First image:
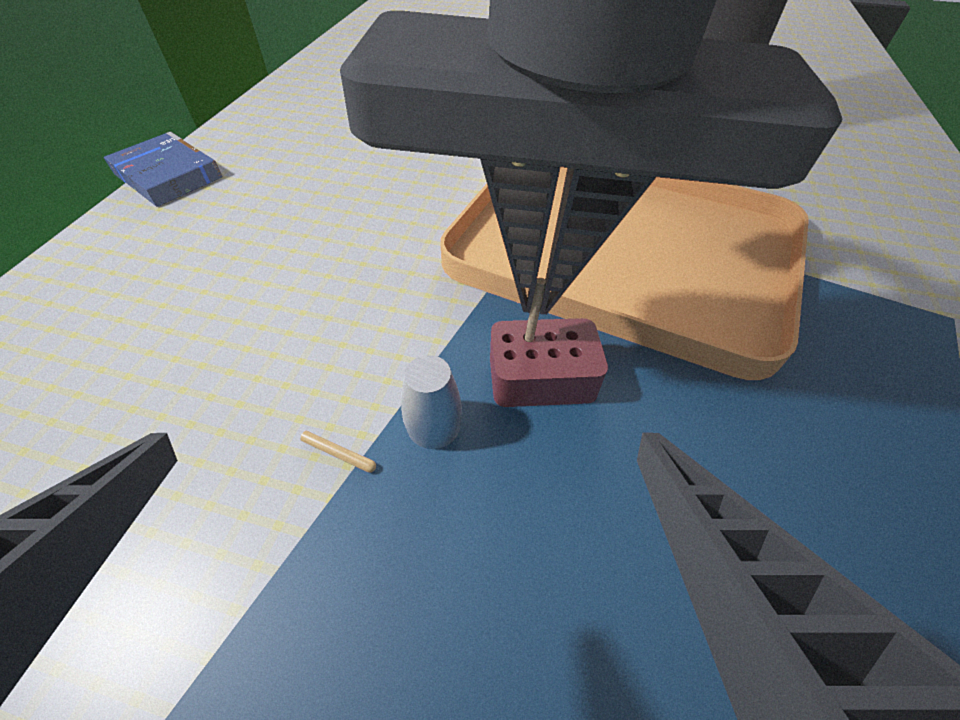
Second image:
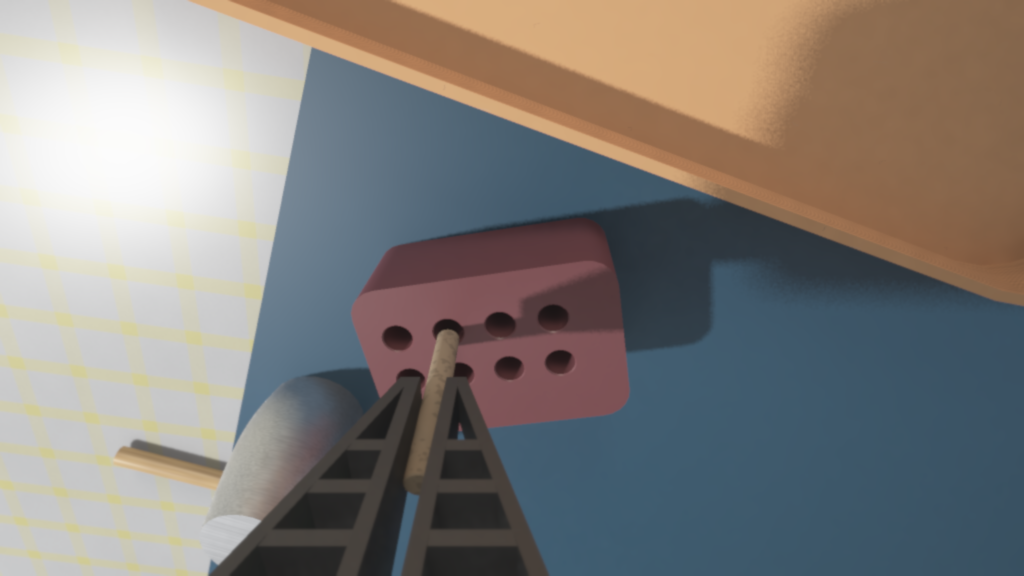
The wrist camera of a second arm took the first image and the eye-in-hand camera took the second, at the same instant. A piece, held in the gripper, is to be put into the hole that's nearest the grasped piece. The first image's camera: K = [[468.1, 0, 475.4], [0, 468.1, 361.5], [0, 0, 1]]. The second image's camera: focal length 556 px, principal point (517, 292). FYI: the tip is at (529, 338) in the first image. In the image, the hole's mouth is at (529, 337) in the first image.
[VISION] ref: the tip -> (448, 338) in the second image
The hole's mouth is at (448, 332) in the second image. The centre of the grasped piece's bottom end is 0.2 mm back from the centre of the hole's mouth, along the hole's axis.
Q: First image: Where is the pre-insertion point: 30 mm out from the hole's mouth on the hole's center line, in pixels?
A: (535, 296)
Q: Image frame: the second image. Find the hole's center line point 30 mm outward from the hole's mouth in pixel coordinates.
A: (422, 424)
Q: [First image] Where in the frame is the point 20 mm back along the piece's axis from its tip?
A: (534, 313)
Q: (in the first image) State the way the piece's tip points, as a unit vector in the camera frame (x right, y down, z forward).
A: [-0.04, 0.61, 0.79]
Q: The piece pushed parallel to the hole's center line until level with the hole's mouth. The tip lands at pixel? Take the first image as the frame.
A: (529, 339)
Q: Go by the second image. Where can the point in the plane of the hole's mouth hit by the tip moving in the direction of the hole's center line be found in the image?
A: (448, 337)
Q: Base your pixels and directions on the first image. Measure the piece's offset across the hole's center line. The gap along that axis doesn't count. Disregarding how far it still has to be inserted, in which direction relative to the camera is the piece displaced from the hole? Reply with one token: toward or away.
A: toward
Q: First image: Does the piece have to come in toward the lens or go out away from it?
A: out
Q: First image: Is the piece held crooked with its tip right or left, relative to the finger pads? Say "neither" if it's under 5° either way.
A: neither
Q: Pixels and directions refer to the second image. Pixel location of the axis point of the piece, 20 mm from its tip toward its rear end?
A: (436, 395)
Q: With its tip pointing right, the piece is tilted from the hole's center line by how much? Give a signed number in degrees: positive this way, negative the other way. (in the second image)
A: -2.1
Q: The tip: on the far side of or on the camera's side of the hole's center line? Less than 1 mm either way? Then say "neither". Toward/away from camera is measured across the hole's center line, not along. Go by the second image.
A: far side
